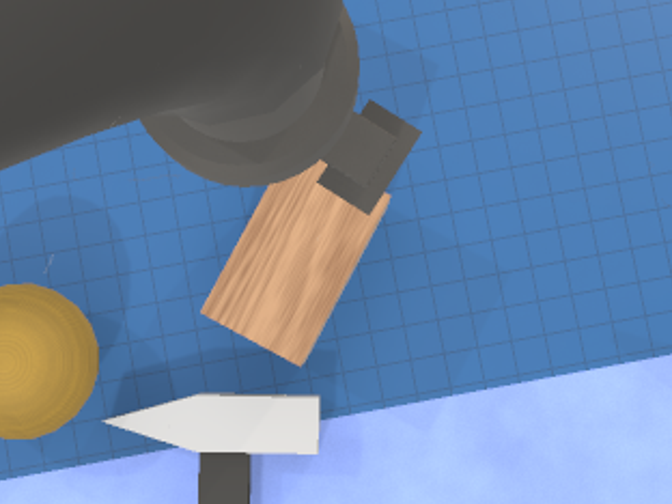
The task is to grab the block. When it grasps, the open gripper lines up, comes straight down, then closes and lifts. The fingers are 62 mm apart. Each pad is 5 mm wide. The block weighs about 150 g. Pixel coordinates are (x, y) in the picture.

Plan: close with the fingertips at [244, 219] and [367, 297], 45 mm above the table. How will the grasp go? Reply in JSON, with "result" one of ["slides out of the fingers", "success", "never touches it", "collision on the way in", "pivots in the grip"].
{"result": "success"}
